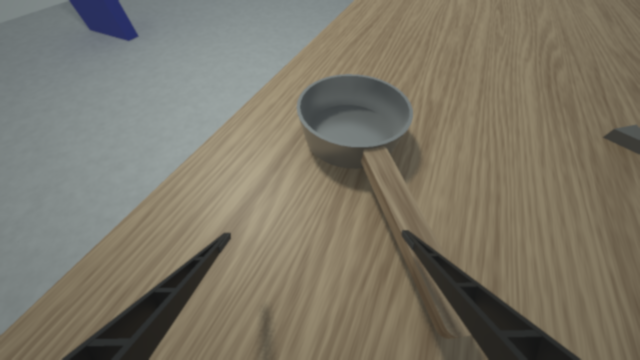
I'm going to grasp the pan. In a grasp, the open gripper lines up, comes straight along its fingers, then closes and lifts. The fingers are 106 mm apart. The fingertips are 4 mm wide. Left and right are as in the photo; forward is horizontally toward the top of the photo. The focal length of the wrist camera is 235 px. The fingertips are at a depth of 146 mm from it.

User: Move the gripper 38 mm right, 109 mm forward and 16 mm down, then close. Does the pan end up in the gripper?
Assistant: No

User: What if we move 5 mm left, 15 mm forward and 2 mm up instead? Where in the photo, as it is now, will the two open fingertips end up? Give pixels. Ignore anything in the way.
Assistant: (226, 212) and (389, 210)

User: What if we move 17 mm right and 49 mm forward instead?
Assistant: (268, 172) and (410, 171)

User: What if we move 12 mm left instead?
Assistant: (211, 235) and (382, 232)

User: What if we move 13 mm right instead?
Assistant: (252, 235) and (422, 233)
